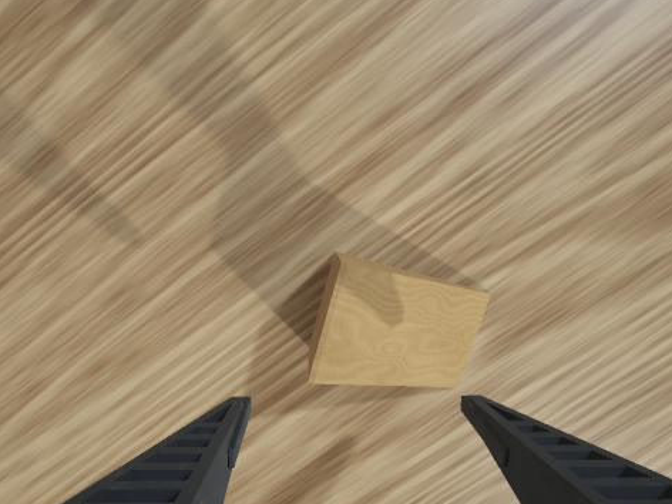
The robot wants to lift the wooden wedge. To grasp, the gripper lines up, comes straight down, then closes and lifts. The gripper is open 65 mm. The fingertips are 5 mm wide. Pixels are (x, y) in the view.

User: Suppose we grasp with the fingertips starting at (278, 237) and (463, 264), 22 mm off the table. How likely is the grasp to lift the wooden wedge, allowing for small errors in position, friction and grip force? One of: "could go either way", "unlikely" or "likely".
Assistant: unlikely
